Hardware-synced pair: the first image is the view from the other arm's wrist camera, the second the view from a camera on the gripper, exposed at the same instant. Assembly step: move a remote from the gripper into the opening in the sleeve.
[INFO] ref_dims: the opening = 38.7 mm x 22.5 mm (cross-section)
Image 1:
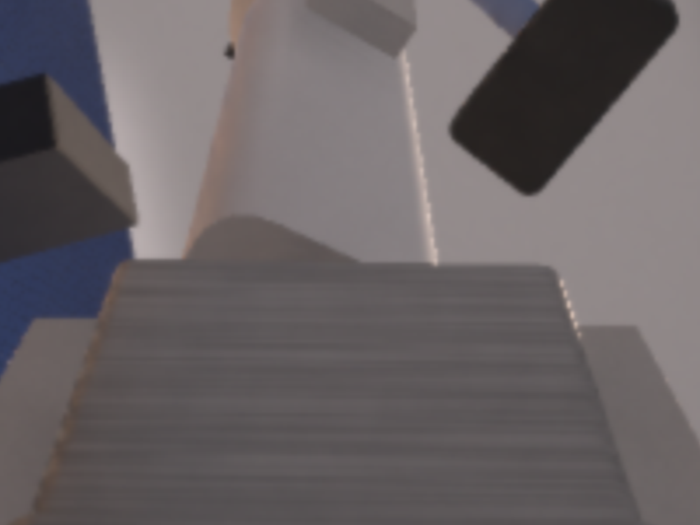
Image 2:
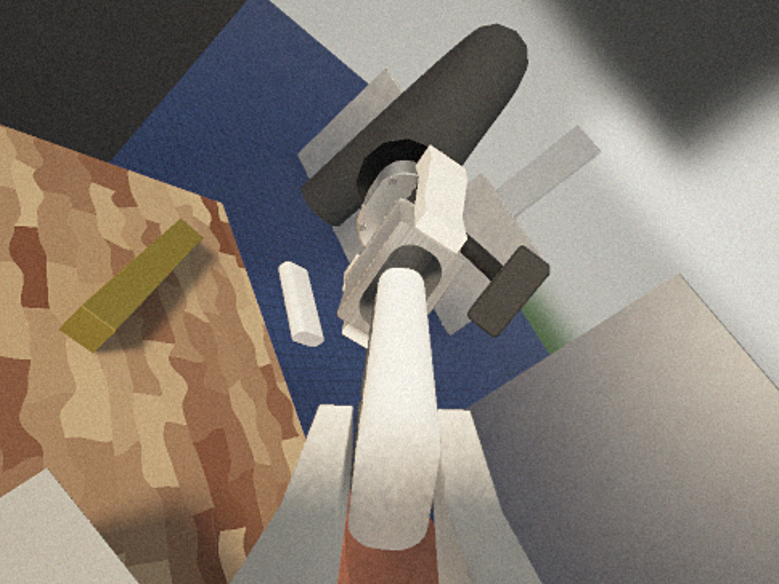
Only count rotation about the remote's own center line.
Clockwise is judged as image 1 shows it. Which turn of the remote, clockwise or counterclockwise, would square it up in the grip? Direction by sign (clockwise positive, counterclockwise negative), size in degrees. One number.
4.4

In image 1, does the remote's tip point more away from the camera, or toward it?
toward

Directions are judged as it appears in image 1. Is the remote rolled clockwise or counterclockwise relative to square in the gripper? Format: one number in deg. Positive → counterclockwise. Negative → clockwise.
4.4

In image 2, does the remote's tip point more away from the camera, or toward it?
away
